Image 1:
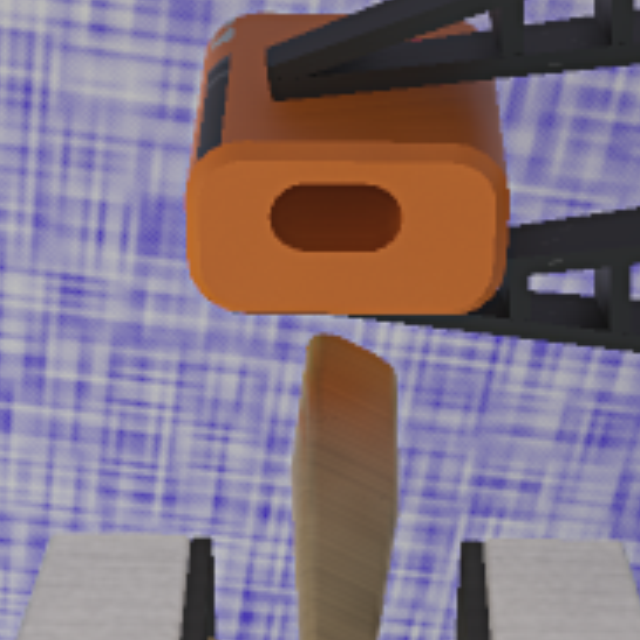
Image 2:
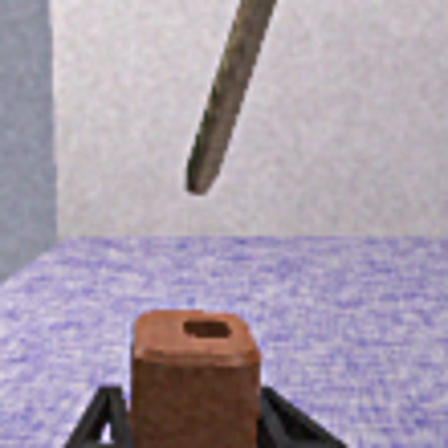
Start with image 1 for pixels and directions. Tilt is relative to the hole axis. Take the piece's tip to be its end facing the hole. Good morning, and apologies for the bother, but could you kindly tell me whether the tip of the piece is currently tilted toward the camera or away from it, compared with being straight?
Away
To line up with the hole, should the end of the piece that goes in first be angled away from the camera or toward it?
toward
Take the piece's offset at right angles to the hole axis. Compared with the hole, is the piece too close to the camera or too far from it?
Too far
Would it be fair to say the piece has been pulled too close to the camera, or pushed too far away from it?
pushed
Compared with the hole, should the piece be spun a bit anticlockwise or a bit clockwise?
anticlockwise
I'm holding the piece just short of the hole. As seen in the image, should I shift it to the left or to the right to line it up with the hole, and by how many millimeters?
To the left, 1.9 mm
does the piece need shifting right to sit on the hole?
no
